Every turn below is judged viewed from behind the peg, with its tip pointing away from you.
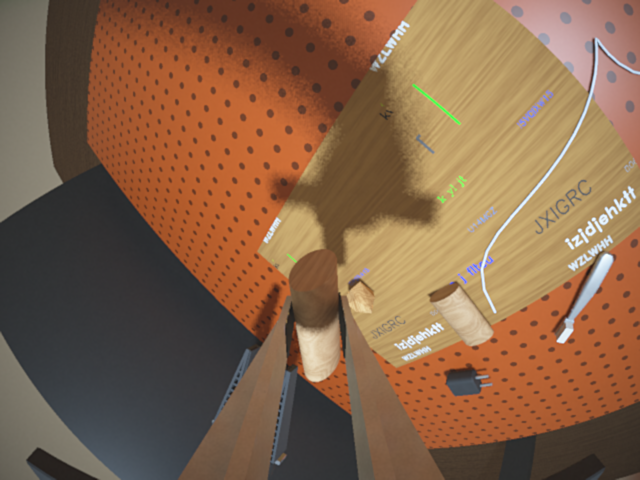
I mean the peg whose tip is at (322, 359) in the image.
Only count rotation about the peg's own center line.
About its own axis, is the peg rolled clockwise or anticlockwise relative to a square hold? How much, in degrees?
Clockwise, 21°
